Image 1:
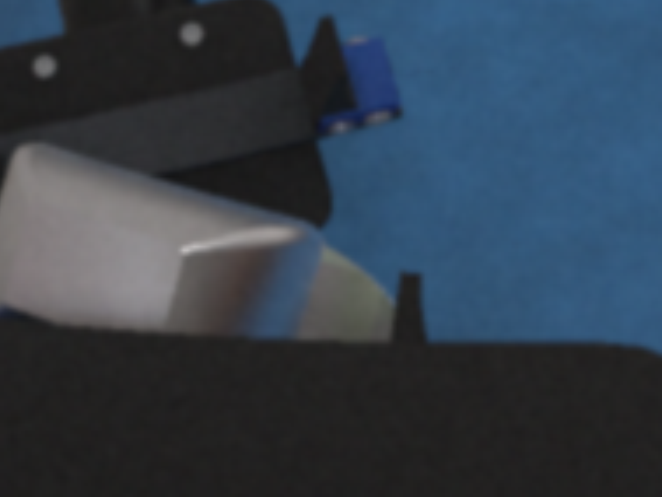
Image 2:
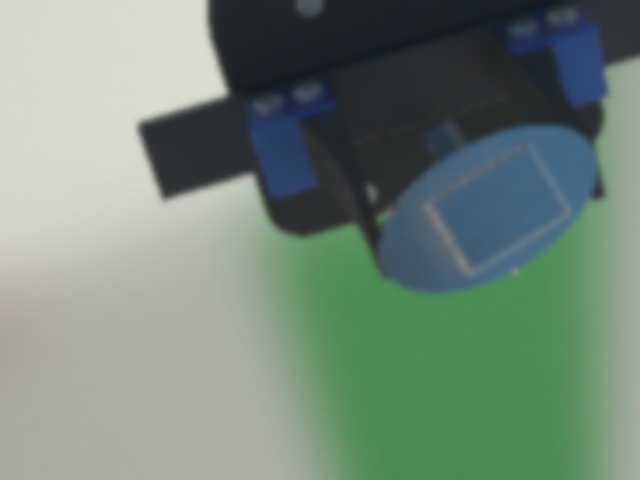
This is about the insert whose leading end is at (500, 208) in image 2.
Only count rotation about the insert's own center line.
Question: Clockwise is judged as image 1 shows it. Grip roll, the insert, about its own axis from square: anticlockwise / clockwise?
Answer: clockwise
